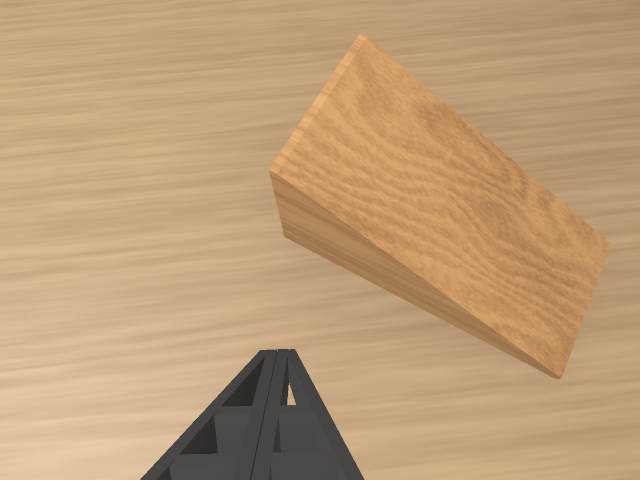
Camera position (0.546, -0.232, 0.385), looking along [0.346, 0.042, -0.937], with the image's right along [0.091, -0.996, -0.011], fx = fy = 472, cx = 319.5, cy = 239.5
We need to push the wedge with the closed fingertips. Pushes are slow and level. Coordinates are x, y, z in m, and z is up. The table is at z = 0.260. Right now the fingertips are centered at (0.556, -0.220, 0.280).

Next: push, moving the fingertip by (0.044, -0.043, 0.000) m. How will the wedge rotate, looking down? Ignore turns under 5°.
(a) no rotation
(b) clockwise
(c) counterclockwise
c

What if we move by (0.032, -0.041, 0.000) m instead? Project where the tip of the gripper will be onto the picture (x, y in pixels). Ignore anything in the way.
(465, 238)

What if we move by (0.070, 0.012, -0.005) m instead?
(268, 105)

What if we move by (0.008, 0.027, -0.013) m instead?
(181, 324)

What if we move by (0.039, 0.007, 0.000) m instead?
(267, 198)
